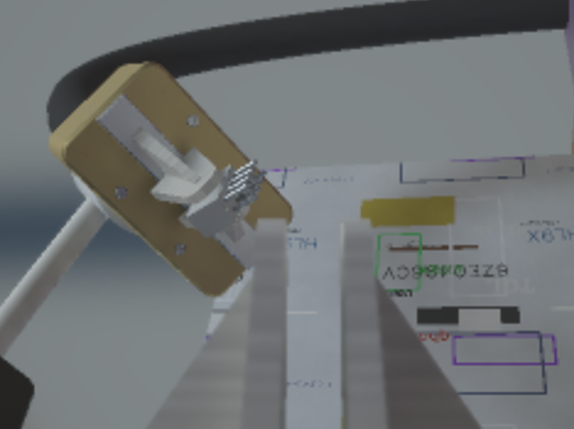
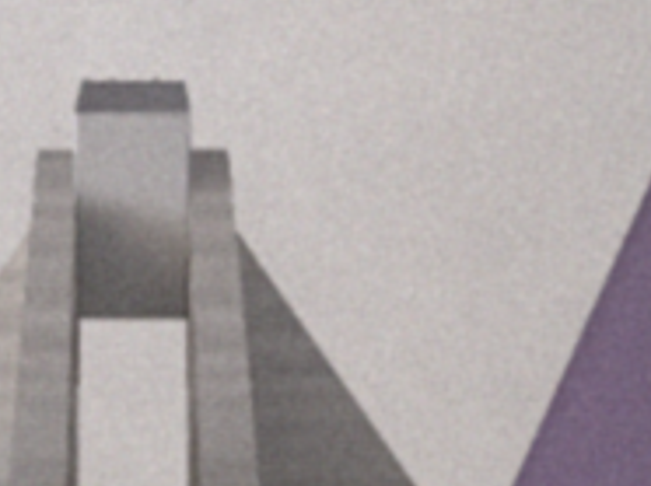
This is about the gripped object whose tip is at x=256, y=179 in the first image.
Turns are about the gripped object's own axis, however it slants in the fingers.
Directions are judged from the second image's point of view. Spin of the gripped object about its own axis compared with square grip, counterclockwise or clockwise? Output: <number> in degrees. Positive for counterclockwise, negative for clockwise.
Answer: 0
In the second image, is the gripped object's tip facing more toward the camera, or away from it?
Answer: Away
